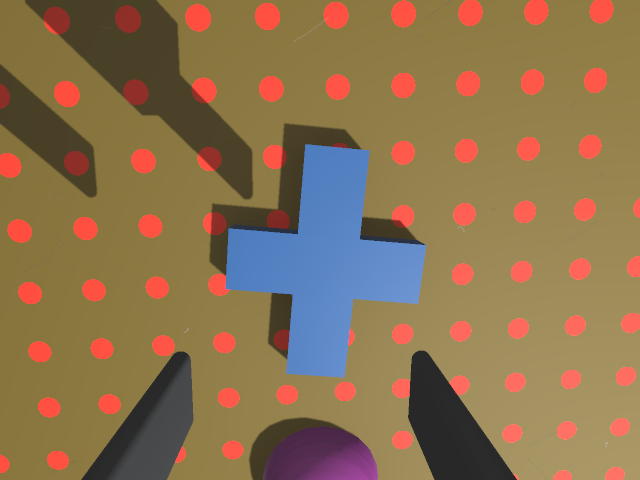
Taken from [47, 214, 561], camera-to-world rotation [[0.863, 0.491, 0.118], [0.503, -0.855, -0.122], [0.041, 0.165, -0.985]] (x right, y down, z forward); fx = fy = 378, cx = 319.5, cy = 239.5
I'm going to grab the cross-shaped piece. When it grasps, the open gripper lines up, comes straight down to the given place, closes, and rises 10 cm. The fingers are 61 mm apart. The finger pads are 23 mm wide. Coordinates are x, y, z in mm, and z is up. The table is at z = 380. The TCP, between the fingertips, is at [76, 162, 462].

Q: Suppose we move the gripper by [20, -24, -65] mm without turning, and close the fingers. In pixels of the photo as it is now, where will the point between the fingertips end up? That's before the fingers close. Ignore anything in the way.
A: [315, 372]

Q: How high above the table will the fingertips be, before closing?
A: 17 mm

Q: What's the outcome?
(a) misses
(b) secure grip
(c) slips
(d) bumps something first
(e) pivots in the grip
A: a

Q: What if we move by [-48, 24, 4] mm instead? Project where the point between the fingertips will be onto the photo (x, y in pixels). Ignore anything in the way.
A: [183, 235]

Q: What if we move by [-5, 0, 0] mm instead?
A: [285, 378]

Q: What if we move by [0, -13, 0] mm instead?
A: [280, 423]
